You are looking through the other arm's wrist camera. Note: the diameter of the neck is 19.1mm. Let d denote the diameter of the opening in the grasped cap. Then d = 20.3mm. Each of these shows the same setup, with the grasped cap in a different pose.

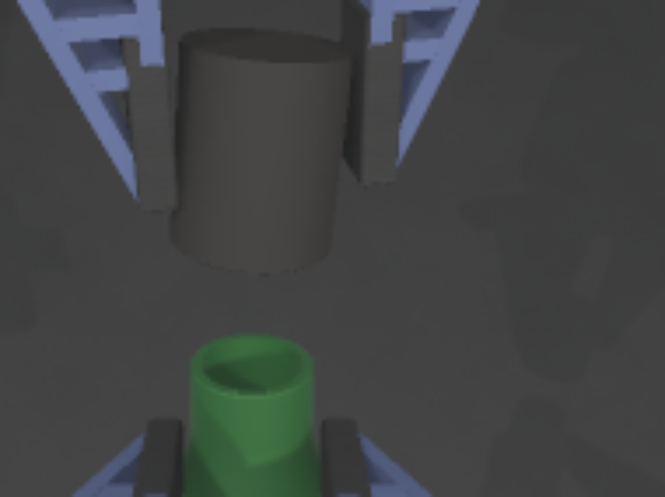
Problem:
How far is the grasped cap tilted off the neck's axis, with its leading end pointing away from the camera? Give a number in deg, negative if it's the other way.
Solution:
0.2

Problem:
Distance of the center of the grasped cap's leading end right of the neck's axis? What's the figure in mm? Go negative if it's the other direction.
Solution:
-0.3

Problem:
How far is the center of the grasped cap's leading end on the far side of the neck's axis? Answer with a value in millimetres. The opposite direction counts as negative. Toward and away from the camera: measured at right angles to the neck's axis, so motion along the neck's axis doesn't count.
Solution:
0.3

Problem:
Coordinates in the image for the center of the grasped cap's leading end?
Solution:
(250, 239)

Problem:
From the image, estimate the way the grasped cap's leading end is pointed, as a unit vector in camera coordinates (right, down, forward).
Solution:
[-0.08, 0.94, 0.34]

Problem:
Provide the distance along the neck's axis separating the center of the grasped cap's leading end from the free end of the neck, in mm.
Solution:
20.4 mm

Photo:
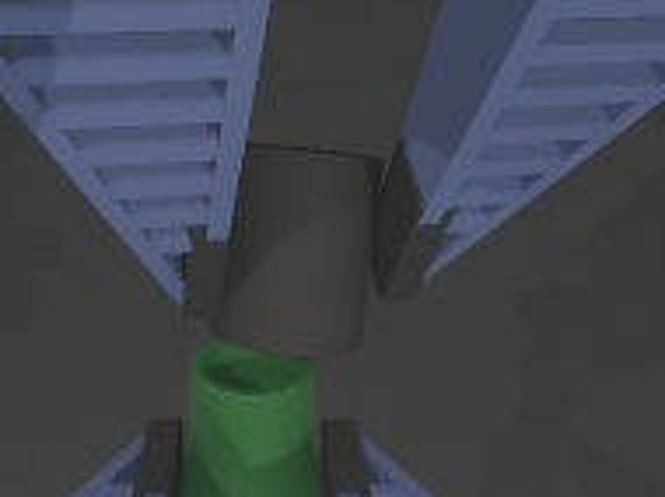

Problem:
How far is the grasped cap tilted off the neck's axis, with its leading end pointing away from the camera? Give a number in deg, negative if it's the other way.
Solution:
-15.1

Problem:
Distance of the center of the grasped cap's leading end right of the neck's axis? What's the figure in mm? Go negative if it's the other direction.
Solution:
4.9

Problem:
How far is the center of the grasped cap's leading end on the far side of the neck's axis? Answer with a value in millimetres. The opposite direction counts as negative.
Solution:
1.2

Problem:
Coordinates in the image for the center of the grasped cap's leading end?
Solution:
(284, 336)

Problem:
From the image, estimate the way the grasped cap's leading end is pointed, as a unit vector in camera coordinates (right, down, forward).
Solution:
[-0.11, 0.99, 0.08]

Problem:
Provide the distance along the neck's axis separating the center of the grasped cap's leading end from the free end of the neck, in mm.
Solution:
3.9 mm

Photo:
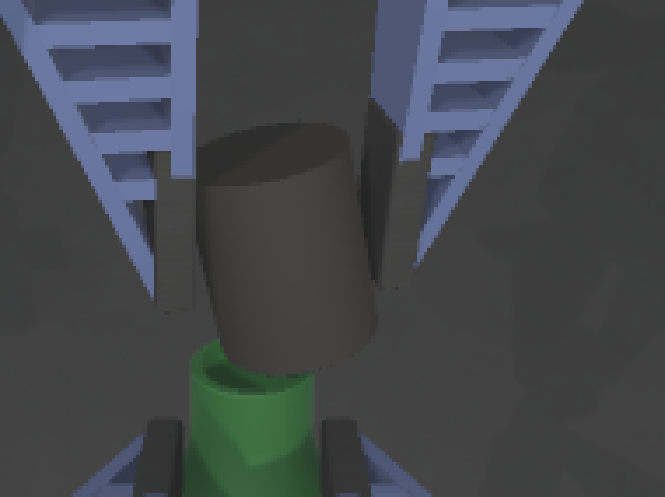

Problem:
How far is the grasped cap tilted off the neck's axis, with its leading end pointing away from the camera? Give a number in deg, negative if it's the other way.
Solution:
2.4

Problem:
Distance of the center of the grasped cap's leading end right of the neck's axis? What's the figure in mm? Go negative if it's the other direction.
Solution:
7.1

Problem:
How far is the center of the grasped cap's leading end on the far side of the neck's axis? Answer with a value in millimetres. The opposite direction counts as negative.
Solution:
-1.9

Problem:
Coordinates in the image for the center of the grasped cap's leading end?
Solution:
(299, 331)

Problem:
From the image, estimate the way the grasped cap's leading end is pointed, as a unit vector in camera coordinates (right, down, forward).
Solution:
[0.19, 0.91, 0.37]

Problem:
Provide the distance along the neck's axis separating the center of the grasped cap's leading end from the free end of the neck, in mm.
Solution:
6.6 mm

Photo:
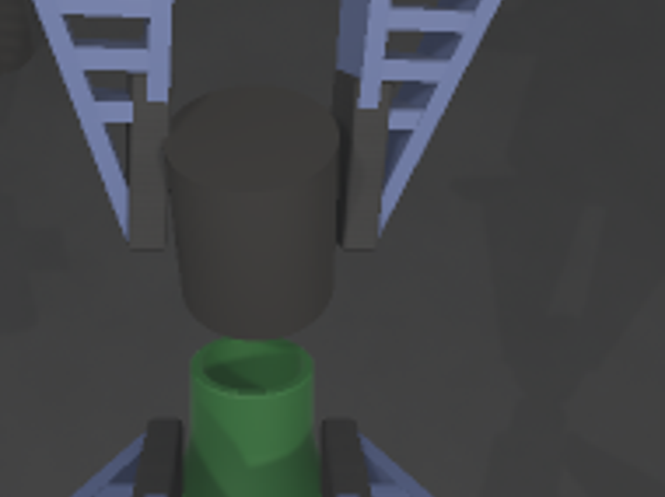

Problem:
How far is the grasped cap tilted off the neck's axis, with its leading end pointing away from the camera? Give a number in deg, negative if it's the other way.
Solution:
21.2

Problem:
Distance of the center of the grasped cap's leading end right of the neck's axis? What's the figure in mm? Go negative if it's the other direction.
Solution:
0.9

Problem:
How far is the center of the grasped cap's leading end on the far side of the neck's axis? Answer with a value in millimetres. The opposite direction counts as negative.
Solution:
5.3

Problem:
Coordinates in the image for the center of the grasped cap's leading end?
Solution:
(257, 282)

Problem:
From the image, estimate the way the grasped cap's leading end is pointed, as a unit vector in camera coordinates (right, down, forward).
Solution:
[0.04, 0.75, 0.66]

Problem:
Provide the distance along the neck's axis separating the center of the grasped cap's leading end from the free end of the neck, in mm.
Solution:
11.0 mm

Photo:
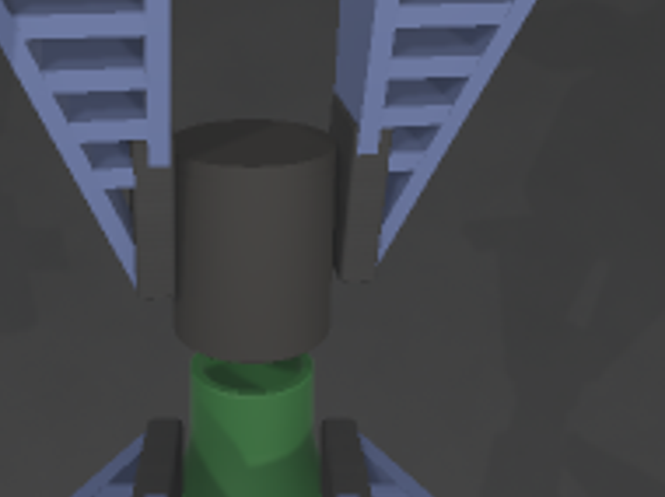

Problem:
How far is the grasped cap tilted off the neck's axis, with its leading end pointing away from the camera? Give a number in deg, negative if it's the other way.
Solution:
0.0

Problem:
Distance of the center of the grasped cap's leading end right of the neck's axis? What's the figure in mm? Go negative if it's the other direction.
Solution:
0.0

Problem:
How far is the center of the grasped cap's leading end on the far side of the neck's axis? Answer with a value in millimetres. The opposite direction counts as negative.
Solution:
0.0

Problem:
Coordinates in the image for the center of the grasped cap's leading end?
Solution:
(251, 324)

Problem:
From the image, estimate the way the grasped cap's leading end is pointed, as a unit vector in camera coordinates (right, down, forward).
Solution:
[0.00, 0.94, 0.34]

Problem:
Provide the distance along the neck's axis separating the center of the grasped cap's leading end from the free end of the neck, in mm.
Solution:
6.7 mm

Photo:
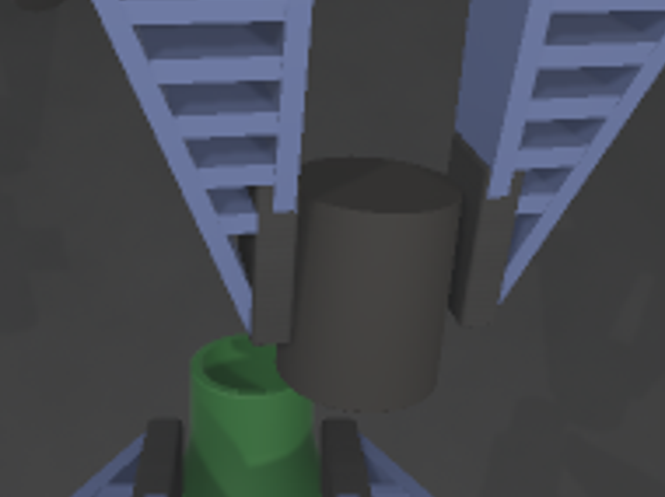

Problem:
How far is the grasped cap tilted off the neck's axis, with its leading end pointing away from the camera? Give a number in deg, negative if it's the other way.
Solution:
-0.4

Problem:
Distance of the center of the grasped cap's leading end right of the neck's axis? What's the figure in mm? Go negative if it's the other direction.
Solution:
15.6

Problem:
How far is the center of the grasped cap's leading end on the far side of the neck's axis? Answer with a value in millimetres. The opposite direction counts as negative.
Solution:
-5.0

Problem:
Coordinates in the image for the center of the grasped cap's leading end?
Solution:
(355, 368)

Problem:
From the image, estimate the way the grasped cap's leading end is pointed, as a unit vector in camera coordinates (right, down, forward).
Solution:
[-0.05, 0.94, 0.33]

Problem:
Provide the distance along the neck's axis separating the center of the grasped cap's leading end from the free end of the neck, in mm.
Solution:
2.6 mm

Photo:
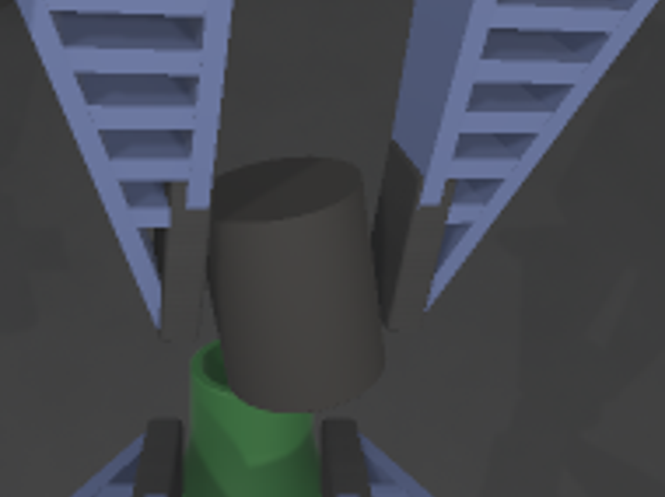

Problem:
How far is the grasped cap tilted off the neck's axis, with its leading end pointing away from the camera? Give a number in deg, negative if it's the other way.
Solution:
1.5

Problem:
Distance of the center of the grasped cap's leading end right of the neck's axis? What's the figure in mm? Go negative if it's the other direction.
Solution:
8.2

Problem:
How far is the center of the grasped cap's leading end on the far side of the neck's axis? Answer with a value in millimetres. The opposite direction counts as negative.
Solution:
-4.4

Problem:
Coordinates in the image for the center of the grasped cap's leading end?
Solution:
(306, 366)

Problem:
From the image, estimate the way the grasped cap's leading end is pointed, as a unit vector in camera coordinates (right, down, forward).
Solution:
[0.16, 0.92, 0.35]

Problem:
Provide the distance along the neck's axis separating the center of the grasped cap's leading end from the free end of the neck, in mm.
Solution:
2.0 mm

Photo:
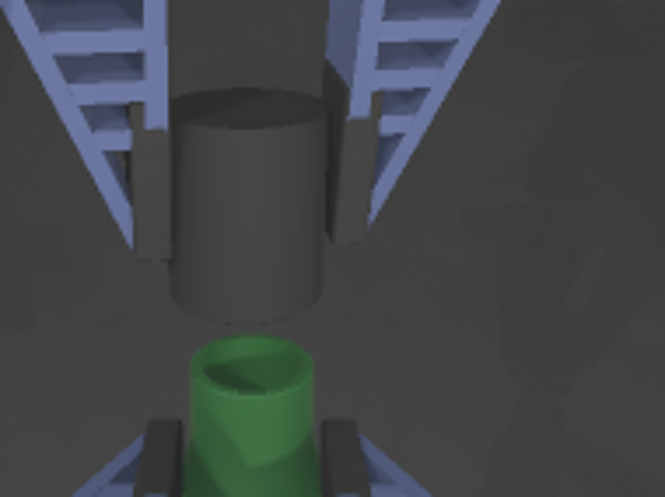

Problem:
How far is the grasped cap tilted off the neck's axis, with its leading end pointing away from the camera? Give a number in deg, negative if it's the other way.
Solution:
0.0

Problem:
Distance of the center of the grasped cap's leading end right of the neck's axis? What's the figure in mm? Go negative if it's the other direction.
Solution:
-0.9

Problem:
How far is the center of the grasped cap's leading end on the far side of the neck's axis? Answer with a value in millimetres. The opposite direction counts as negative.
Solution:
4.2

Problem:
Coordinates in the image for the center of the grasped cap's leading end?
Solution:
(246, 288)

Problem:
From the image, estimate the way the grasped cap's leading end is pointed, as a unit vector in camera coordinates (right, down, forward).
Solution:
[0.00, 0.94, 0.34]

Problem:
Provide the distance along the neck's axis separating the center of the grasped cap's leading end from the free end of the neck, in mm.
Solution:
10.6 mm
